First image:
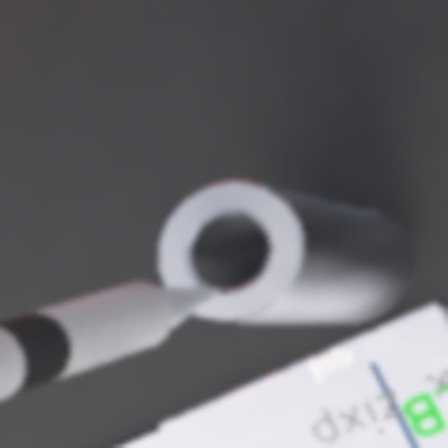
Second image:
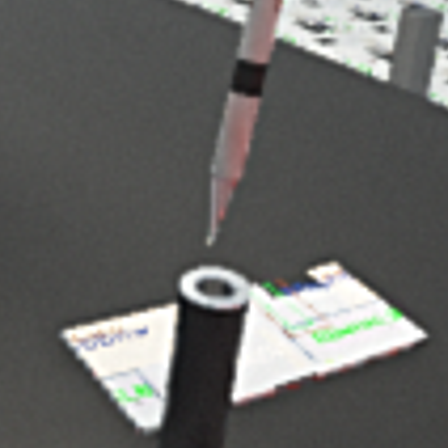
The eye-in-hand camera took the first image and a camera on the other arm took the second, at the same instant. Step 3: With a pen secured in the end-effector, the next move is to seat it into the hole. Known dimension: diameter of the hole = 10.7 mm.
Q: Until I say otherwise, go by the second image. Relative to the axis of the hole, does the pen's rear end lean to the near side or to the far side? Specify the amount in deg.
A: 11° to the far side
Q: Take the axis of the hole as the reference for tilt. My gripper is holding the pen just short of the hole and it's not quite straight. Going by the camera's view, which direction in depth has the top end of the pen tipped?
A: Away from the camera
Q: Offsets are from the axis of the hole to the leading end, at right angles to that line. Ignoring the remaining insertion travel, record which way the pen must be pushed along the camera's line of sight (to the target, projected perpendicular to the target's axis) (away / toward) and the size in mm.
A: Toward, 5.1 mm
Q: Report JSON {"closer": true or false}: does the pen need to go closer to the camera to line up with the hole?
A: {"closer": true}
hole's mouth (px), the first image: (226, 251)
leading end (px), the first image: (217, 289)
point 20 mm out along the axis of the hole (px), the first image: (172, 244)
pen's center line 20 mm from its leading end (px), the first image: (139, 315)
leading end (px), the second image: (209, 243)
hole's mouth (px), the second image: (216, 286)
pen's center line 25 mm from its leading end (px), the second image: (230, 155)
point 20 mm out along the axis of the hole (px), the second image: (225, 222)
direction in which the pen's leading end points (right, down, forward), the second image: [-0.20, 0.96, 0.21]
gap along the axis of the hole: 10.2 mm
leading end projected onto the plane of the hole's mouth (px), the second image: (204, 275)
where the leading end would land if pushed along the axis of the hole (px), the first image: (244, 291)
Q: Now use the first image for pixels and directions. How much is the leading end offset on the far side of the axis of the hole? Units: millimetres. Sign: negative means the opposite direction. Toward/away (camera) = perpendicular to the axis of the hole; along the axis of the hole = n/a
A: -3.3
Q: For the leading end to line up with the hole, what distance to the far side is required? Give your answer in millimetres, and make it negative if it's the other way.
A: 3.3
